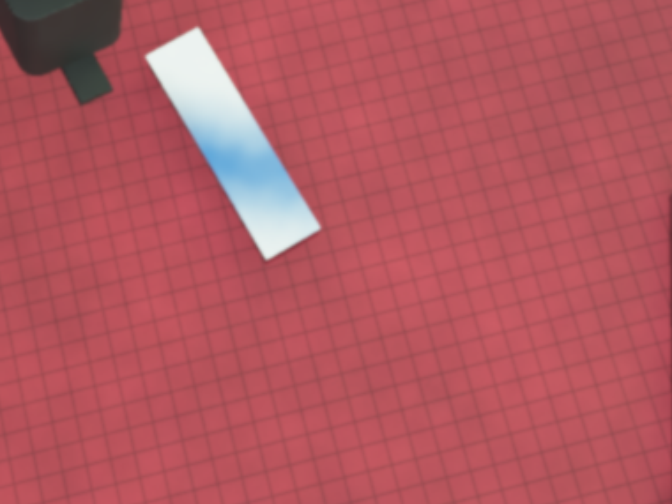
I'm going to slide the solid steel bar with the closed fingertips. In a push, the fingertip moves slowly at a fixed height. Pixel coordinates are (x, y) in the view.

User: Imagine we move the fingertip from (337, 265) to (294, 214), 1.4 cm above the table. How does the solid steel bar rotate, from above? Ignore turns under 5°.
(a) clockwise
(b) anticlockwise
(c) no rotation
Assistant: c
